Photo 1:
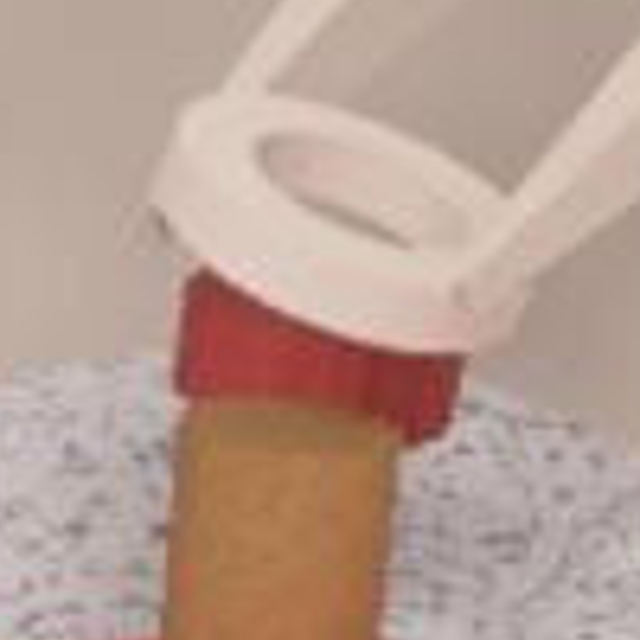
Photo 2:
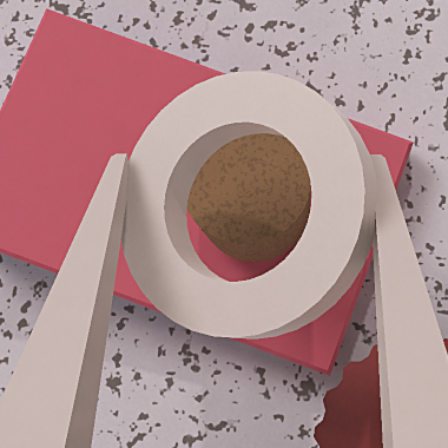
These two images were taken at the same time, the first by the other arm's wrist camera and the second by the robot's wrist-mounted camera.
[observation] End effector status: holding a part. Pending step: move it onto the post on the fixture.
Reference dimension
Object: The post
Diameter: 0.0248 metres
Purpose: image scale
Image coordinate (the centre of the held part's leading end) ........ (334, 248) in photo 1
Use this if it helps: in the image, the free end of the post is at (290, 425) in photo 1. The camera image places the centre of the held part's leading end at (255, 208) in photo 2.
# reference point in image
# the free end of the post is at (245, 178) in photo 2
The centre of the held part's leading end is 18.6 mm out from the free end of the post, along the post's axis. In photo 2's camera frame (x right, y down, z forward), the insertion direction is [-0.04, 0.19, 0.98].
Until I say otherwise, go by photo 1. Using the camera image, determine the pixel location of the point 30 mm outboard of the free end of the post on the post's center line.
(319, 154)

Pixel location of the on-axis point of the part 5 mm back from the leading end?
(351, 209)

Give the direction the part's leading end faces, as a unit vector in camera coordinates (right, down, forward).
[-0.32, 0.80, 0.50]

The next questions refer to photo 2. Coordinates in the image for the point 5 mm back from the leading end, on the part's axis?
(242, 203)

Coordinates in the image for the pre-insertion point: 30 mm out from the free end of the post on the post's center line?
(234, 143)

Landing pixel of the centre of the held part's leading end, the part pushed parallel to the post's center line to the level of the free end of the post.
(260, 223)

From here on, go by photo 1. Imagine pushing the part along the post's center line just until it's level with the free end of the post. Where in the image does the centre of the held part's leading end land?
(317, 409)

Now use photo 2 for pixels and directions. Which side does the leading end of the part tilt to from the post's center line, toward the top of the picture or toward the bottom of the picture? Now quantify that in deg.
1° down

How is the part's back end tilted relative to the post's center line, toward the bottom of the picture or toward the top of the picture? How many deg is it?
1° up

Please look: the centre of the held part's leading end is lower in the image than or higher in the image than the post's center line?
lower

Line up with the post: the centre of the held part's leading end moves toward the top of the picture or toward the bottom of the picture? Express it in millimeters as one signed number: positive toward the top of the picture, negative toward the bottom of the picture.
8.6

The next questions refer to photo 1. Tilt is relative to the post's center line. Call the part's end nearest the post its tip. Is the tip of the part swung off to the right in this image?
No.

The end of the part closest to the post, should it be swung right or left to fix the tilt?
It should be swung right.
